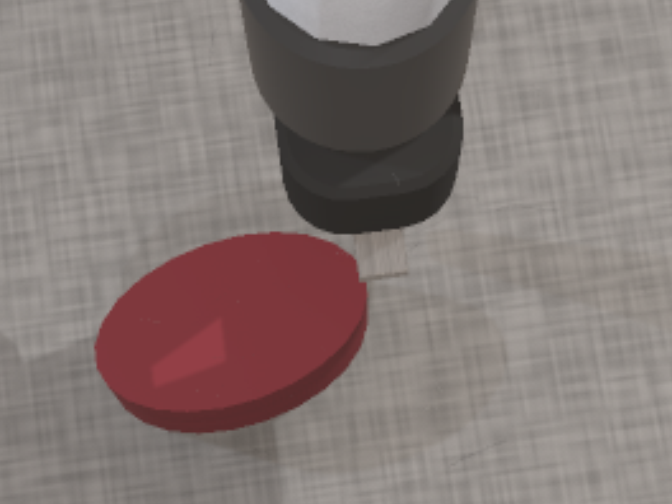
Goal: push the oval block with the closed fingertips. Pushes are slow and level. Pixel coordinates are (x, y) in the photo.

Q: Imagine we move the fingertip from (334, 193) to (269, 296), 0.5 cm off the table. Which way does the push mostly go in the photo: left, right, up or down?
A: down

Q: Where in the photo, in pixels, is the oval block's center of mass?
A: (236, 335)

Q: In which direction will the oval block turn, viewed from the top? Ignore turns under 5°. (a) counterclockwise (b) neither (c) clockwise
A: b
